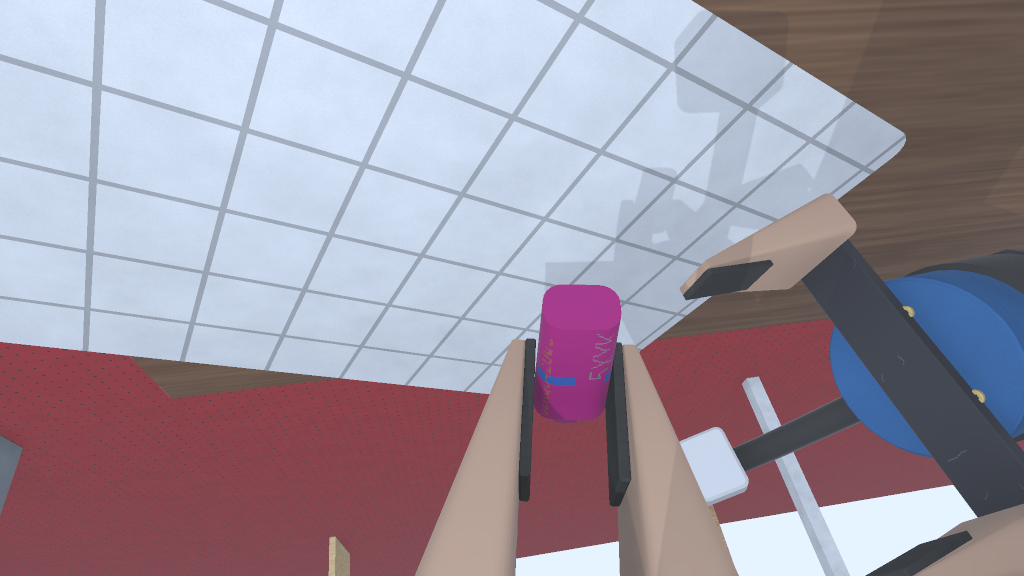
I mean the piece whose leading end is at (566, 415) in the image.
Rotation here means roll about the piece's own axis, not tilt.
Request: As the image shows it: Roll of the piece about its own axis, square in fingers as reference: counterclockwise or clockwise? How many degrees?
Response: 1° counterclockwise
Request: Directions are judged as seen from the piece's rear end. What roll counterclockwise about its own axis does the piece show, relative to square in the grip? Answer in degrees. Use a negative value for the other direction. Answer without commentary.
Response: 1
